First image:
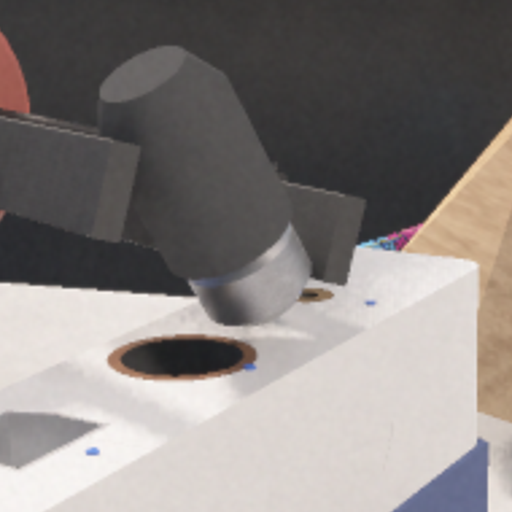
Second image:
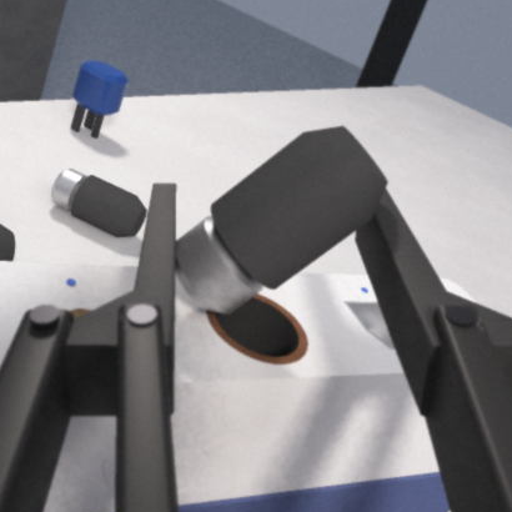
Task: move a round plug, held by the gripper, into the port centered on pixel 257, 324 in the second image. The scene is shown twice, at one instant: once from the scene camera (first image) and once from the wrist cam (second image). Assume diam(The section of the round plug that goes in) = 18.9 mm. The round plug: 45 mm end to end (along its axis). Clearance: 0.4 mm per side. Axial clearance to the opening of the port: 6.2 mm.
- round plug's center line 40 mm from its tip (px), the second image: (344, 169)
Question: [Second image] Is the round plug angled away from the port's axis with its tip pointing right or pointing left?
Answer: left
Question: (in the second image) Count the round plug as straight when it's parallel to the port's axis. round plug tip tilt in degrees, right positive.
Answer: -28
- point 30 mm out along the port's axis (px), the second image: (310, 212)
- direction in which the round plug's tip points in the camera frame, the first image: [0.44, 0.75, 0.49]
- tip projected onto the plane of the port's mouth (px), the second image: (184, 305)
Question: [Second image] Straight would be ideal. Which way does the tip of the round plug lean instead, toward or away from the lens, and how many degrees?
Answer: Toward the lens, 11°
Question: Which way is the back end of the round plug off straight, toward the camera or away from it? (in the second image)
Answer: Away from the camera, by 11°.
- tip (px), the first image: (264, 299)
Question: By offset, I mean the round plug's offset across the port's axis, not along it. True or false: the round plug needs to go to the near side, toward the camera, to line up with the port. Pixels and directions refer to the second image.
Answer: False
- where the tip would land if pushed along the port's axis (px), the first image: (265, 335)
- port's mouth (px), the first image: (182, 356)
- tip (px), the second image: (194, 283)
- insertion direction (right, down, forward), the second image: [-0.33, 0.87, 0.37]
